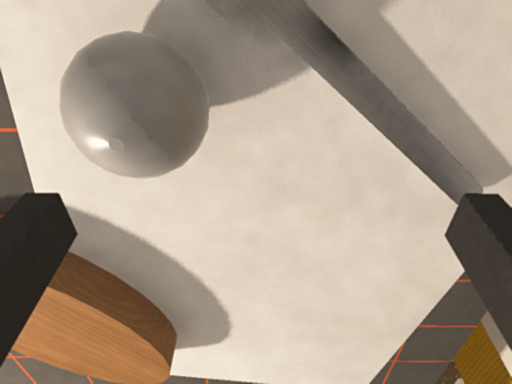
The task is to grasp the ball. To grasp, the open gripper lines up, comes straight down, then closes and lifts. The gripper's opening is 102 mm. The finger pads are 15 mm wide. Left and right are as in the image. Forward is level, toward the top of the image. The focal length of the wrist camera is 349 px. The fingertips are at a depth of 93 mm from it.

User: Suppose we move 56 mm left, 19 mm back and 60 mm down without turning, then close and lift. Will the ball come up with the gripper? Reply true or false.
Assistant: false
